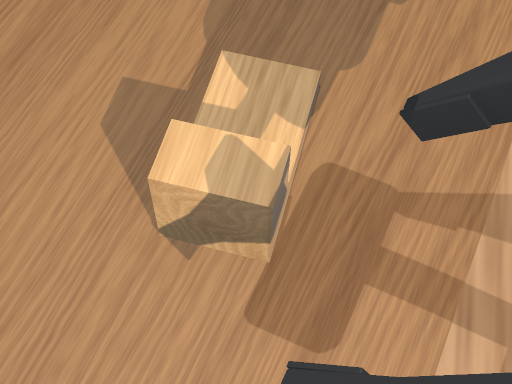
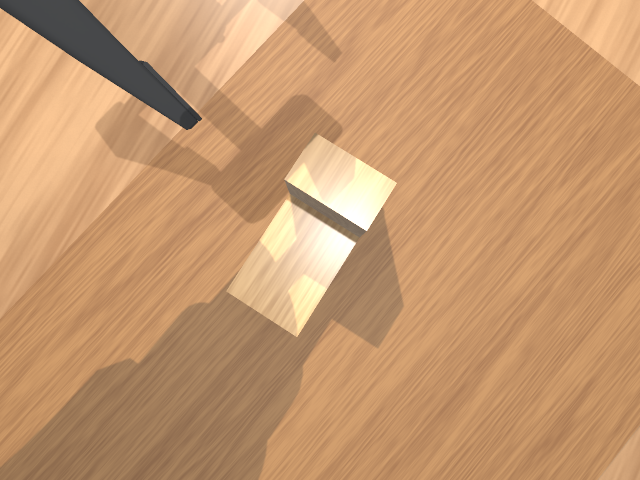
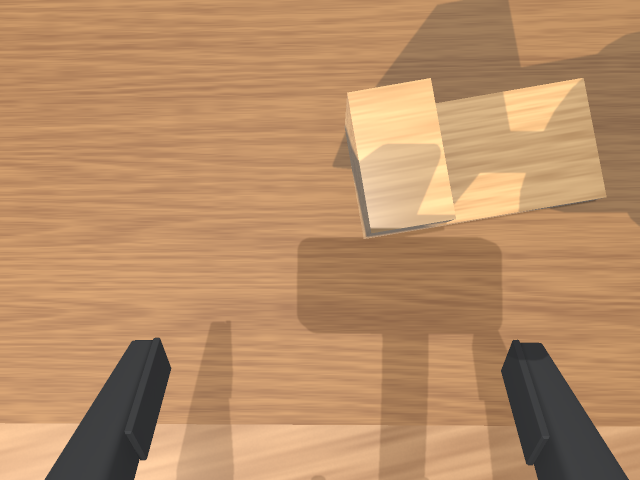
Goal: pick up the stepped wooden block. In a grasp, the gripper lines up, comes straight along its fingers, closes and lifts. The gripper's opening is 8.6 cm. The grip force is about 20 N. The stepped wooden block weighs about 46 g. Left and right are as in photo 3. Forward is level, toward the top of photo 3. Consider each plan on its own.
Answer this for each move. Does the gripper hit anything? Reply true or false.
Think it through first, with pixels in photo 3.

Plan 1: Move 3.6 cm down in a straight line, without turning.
Path of the gripper's tip: (334, 353) to (334, 333)
Height above the table: 6.4 cm to 2.8 cm
Nothing is in the way.
Answer: false

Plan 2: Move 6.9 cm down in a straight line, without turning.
Path of the gripper's tip: (334, 353) to (334, 321)
Height above the table: 6.4 cm to -0.5 cm
After 6.0 cm, a finger hits the table at (217, 334).
Answer: true

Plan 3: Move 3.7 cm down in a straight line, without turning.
Path of the gripper's tip: (334, 353) to (334, 333)
Height above the table: 6.4 cm to 2.7 cm
Nothing is in the way.
Answer: false

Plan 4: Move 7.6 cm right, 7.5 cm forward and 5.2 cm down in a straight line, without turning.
Path of the gripper's tip: (334, 353) to (547, 115)
Height above the table: 6.4 cm to 1.2 cm
After 8.0 cm, a finger hits the stepped wooden block at (358, 161).
Answer: true
